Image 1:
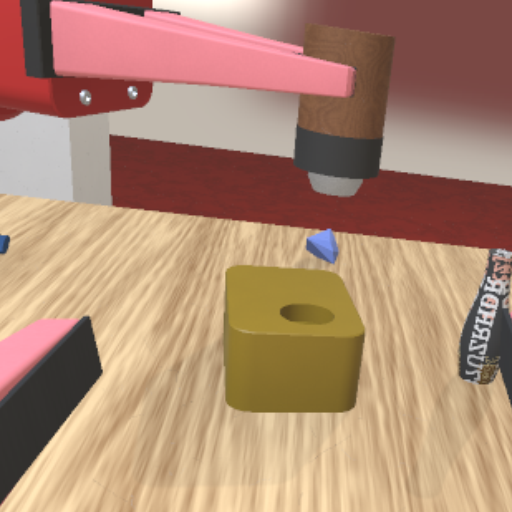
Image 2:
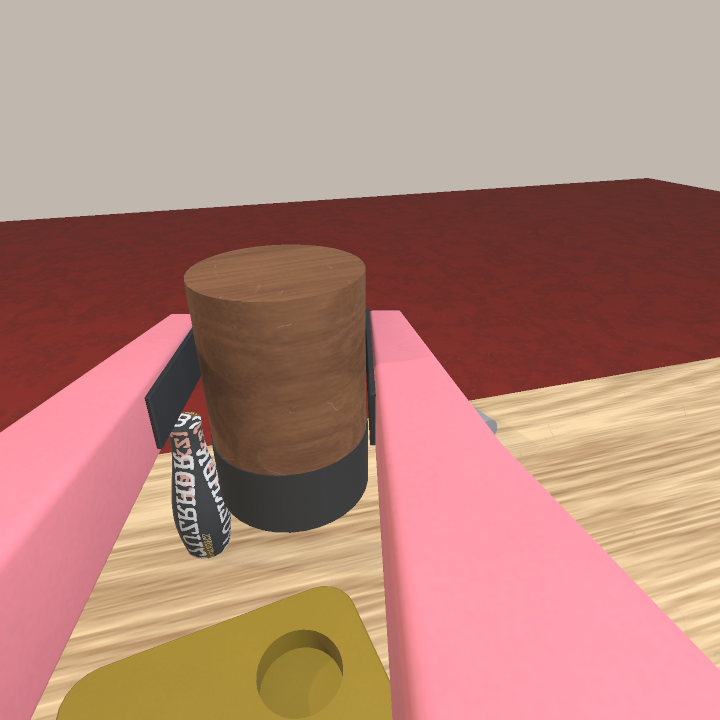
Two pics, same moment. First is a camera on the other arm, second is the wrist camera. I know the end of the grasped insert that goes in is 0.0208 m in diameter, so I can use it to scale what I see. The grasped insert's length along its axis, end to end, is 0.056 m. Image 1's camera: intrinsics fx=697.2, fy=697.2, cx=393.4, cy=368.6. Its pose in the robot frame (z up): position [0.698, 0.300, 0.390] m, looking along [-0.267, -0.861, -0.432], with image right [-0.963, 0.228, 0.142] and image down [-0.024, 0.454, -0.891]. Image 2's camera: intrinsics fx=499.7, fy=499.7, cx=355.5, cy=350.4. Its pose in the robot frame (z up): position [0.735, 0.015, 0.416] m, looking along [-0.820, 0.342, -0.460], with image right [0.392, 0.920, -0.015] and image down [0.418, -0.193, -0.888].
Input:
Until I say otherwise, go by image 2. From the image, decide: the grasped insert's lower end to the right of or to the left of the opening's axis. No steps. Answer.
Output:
right
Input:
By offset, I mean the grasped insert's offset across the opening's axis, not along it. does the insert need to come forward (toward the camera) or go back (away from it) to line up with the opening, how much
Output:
forward, 5.8 mm
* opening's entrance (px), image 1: x=307, y=314
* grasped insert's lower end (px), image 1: x=334, y=190
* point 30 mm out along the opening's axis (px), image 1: x=313, y=244
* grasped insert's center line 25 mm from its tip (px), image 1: x=341, y=122
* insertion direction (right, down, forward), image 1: [-0.14, 0.89, 0.43]
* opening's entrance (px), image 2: x=300, y=670
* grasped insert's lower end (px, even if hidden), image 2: x=297, y=504
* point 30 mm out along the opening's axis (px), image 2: x=291, y=596
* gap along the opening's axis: 0.0529 m
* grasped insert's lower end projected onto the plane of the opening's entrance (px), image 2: x=311, y=646
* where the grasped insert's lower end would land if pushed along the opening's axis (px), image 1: x=320, y=318
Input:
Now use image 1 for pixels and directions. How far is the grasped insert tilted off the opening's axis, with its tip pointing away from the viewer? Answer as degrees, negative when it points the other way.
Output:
0
